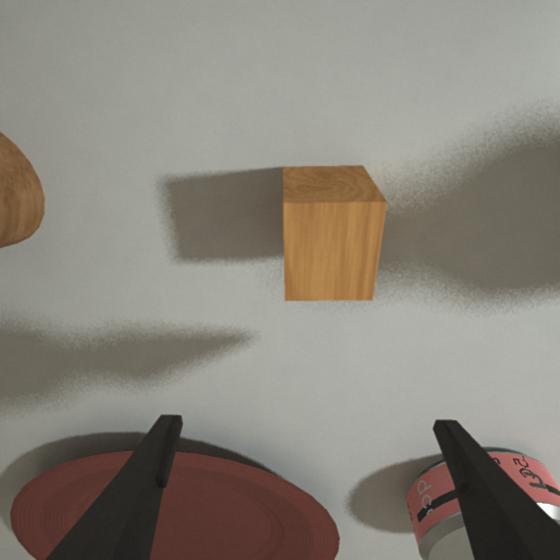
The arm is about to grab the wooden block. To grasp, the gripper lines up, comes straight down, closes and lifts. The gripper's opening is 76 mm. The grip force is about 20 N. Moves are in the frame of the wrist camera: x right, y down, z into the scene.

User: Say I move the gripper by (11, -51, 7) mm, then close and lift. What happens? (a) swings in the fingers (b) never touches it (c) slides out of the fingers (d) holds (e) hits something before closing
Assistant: d

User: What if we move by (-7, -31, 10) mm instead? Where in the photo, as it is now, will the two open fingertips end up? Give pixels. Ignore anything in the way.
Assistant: (170, 313) and (401, 318)

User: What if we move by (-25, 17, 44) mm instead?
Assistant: (149, 421) and (330, 424)

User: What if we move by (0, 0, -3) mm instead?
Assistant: (178, 423) and (436, 427)

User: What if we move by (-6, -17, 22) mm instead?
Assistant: (182, 349) and (391, 353)

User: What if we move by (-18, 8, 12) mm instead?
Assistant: (137, 430) and (364, 434)

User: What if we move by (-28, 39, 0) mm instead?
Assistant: (88, 549) and (339, 553)
